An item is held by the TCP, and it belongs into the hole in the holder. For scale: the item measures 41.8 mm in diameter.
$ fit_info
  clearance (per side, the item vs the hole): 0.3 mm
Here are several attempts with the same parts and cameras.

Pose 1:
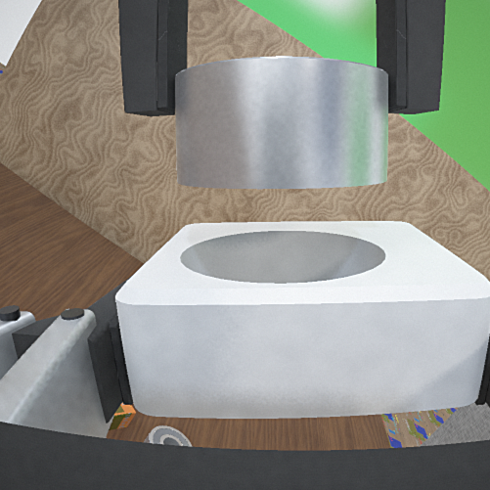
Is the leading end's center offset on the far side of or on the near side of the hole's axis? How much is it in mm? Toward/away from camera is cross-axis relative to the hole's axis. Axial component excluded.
0.0 mm
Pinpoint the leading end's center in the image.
x=282, y=177
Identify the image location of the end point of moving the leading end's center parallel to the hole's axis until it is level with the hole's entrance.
x=282, y=251

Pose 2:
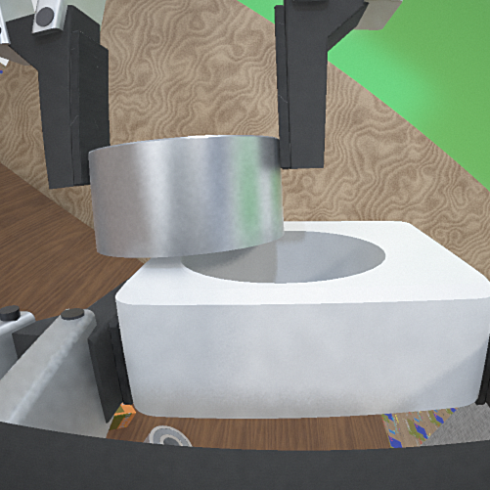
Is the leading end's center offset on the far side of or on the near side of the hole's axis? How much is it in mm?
7.9 mm to the far side
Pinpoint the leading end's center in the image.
x=190, y=238
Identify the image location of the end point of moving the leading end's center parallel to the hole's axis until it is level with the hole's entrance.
x=190, y=246

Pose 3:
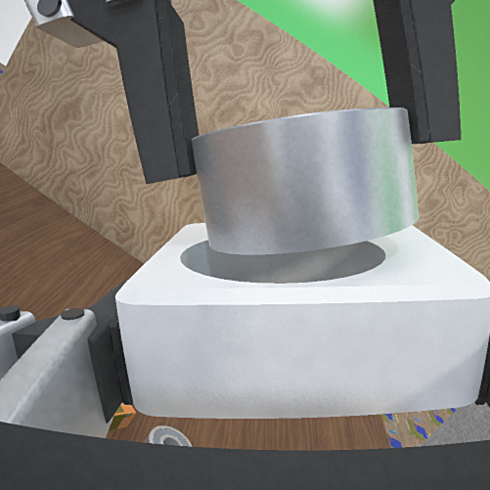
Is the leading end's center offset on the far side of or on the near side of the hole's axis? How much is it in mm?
2.3 mm to the near side
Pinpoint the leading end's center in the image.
x=313, y=226
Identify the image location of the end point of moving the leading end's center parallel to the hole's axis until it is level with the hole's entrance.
x=313, y=253

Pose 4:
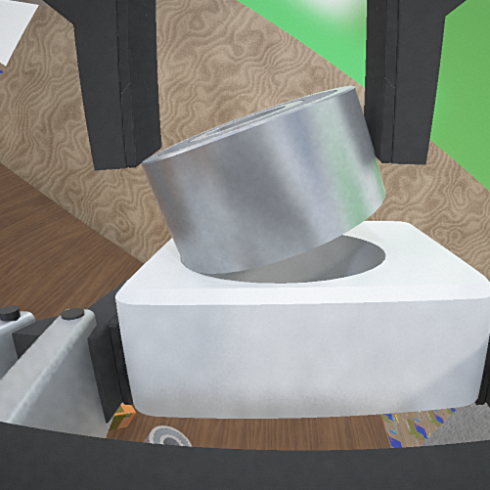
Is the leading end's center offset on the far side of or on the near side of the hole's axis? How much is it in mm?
3.3 mm to the near side
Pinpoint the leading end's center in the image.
x=281, y=219
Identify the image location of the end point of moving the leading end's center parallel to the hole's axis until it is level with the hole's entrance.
x=282, y=255

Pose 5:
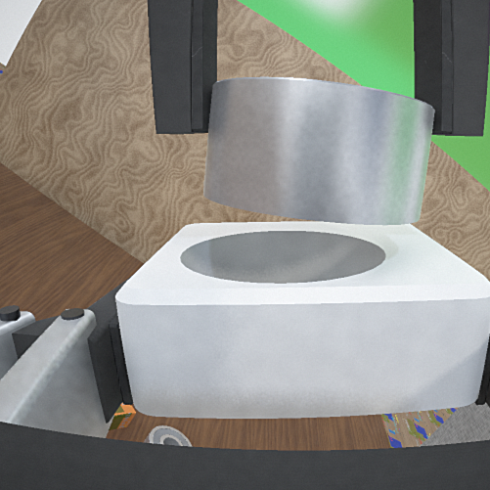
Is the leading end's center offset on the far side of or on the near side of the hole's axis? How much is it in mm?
3.8 mm to the near side
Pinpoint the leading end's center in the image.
x=312, y=201
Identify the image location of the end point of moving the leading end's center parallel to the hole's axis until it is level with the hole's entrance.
x=311, y=255

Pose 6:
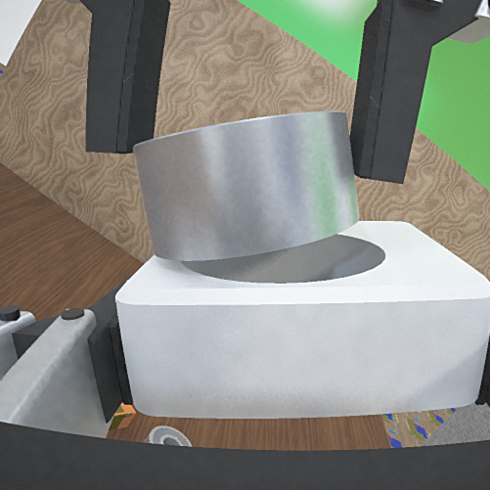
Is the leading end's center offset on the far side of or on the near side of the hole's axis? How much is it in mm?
1.6 mm to the near side
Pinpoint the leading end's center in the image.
x=255, y=229
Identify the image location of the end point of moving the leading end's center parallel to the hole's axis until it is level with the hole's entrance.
x=256, y=253

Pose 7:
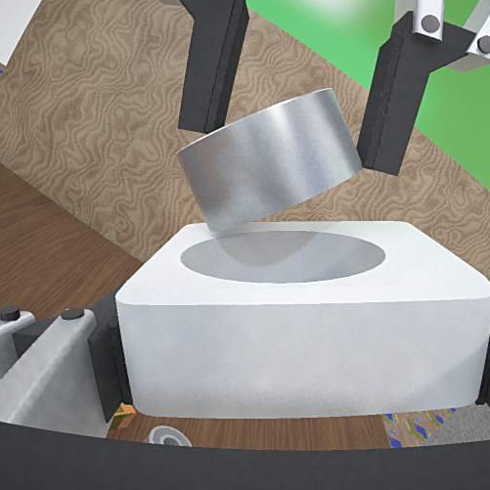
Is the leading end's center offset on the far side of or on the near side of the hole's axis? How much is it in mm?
22.5 mm to the far side
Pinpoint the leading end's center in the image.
x=284, y=195
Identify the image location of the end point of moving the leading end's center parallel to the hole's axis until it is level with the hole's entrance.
x=285, y=229

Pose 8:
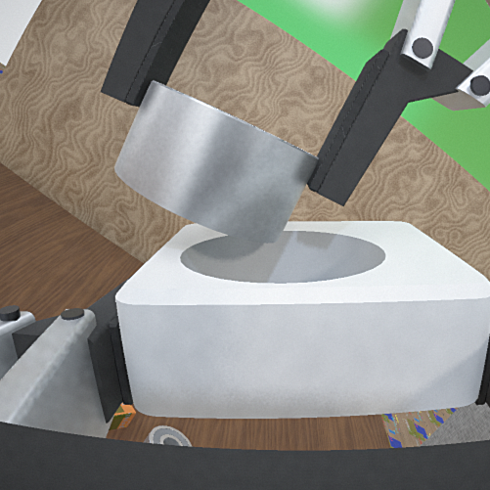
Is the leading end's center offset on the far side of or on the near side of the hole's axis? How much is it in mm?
13.9 mm to the far side
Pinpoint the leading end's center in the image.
x=198, y=199
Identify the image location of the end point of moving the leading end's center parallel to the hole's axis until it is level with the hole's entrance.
x=200, y=239
